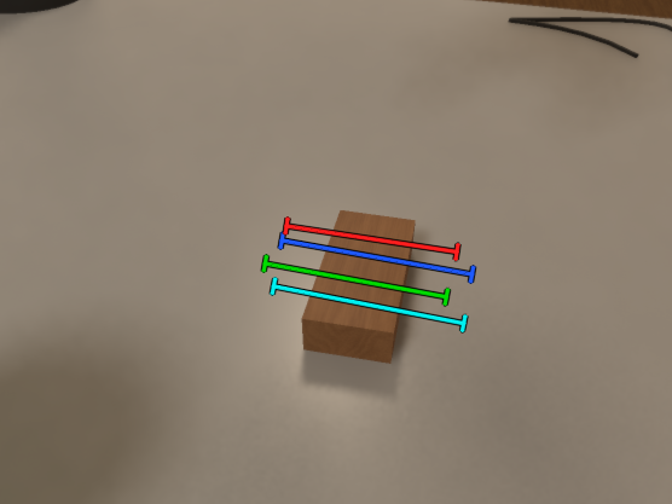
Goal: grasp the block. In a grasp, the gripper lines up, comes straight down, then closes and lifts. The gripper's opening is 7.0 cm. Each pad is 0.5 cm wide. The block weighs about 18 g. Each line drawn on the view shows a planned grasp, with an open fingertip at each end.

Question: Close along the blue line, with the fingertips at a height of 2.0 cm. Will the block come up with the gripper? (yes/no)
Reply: no
